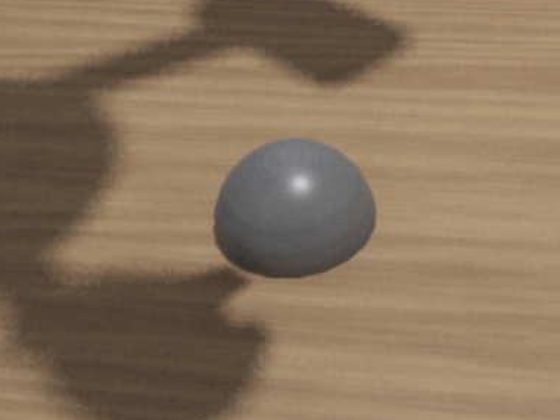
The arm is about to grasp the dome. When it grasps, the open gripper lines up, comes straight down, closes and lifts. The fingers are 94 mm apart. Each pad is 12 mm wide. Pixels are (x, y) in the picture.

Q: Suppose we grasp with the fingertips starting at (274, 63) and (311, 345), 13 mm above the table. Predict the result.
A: It slips out of the fingers as they lift.
